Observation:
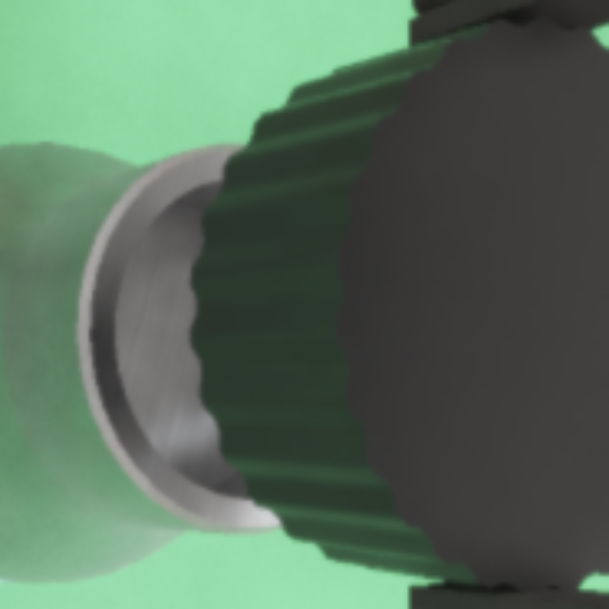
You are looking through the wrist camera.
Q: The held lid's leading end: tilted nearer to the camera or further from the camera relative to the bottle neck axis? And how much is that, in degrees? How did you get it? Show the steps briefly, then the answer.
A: If it were straight, the held lid would be seen about 42° from end-on
It's seen about 42° from end-on
Its rear end leans 42 - 42 = 0°
=> 0°
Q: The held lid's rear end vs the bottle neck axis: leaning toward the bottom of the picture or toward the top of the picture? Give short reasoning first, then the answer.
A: Leading end at (399, 319)
10 mm back along its center line: (479, 315)
If it were straight, that would be at (479, 309)
The difference has a component of 5.4 px toward the bottom of the picture
At about 12.02 px/mm, that's 5.4 / 12.02 = 0.4 mm
Its rear end leans asin(0.4 / 10) = 2° that way, so its leading end points toward the top of the picture
=> down
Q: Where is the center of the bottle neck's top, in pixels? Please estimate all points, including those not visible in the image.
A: (254, 339)
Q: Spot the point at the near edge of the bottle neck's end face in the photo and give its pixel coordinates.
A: (91, 360)
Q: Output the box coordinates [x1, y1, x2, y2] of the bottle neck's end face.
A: [90, 150, 395, 525]
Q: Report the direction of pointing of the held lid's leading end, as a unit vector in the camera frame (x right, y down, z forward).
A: [-0.58, -0.05, 0.81]
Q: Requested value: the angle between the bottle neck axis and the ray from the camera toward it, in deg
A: 36°
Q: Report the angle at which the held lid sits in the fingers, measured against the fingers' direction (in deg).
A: 3°
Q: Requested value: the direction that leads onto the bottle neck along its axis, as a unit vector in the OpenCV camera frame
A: [-0.58, 0.00, 0.81]
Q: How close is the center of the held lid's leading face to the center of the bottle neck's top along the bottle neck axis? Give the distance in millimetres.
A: 22.2 mm
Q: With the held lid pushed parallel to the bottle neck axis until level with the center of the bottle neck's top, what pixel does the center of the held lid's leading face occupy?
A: (254, 338)
